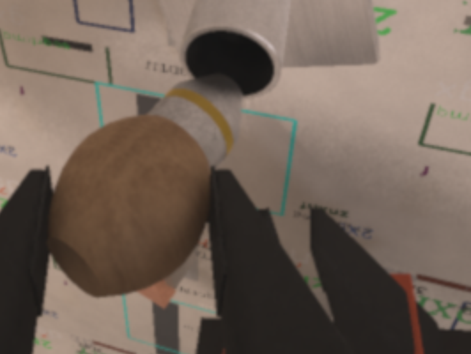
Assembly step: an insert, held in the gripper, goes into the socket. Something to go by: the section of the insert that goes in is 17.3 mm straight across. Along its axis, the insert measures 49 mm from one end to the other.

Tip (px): (225, 89)
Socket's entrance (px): (228, 64)
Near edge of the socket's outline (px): (236, 32)
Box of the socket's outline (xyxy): [185, 30, 274, 96]
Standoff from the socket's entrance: 1.7 mm
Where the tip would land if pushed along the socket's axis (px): (226, 83)
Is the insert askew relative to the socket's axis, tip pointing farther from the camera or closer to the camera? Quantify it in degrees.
Closer, 2°
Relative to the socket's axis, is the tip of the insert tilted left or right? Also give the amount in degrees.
Right, 22°
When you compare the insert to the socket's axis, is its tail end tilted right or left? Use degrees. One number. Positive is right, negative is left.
-22
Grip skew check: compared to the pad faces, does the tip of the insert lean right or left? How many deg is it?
Right, 38°
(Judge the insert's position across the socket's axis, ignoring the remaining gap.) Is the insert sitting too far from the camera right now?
Yes
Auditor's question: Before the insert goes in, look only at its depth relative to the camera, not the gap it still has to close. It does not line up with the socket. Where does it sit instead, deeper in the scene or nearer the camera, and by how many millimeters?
Deeper in the scene, 6.0 mm
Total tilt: 22°
